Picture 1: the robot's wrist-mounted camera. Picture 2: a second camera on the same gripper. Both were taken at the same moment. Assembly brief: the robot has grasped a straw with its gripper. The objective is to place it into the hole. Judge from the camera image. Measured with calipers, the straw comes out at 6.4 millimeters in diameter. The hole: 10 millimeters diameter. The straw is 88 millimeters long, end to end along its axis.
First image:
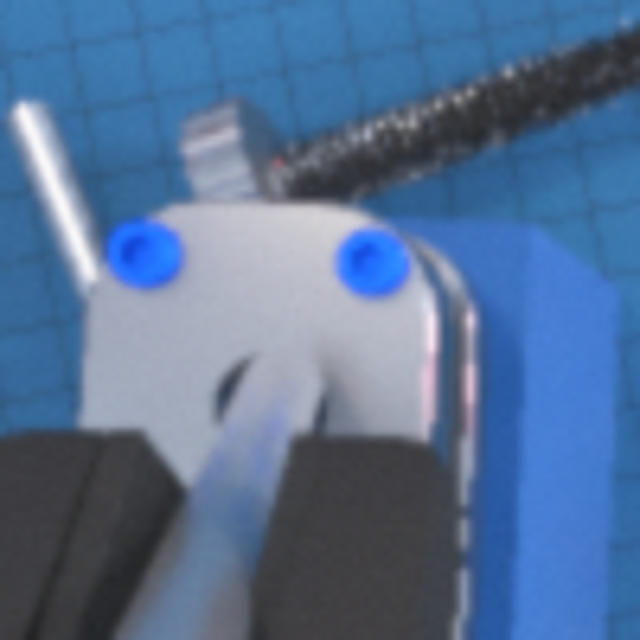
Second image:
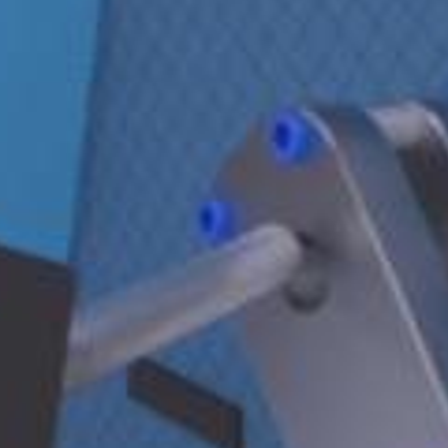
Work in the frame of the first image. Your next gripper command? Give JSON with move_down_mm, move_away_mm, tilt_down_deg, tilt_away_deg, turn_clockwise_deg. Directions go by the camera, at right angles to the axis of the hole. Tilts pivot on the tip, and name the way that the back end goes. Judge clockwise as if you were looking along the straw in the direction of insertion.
{"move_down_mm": 2.2, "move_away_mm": 2.3, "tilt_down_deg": -16, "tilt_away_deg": 14, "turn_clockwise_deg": 0}

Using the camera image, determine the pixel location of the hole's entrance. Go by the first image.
(270, 408)

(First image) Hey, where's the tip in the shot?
(283, 384)

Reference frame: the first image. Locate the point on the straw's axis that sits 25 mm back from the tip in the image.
(247, 475)

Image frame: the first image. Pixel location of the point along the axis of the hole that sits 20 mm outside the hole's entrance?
(179, 402)

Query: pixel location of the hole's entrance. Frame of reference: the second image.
(302, 273)

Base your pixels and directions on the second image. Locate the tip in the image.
(277, 252)

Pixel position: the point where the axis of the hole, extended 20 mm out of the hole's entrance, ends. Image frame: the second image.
(144, 301)

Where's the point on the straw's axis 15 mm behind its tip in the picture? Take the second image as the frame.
(193, 293)

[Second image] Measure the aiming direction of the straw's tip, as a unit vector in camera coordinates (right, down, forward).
[0.42, -0.28, 0.86]

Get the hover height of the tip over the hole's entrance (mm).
3.9 mm

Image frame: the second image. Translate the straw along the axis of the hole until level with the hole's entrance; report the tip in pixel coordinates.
(305, 248)

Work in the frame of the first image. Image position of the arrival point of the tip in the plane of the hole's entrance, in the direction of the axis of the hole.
(298, 386)

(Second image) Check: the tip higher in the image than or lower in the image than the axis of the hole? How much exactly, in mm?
Higher, 2.8 mm

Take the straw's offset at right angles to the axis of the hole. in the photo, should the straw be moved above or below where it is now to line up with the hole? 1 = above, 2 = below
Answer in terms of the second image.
2
